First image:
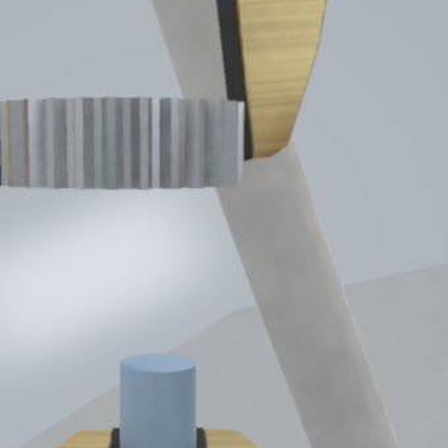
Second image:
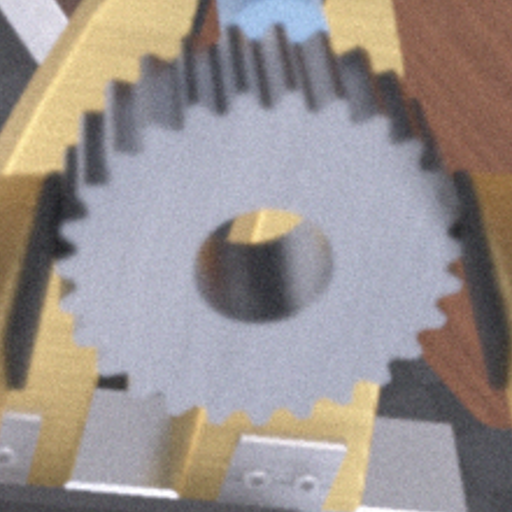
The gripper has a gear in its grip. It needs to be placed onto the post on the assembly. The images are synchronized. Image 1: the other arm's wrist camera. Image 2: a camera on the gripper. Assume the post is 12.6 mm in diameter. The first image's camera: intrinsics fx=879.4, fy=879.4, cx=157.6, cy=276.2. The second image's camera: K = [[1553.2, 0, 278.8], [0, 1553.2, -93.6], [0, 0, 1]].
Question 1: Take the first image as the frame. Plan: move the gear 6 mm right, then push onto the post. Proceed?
Yes. It's already straight, so go ahead.
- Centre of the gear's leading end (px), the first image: [121, 183]
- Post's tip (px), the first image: [158, 362]
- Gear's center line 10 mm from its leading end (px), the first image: [121, 119]
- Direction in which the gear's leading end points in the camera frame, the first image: [0.00, 0.99, 0.15]
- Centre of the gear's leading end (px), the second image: [251, 189]
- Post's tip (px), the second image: [277, 44]
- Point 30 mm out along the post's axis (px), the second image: [309, 197]
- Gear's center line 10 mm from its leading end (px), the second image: [261, 252]
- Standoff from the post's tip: 29 mm
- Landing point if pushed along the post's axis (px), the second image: [228, 42]
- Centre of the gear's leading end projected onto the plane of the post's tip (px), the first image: [122, 363]
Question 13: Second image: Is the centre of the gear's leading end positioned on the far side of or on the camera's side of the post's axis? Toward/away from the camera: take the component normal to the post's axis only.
Camera's side
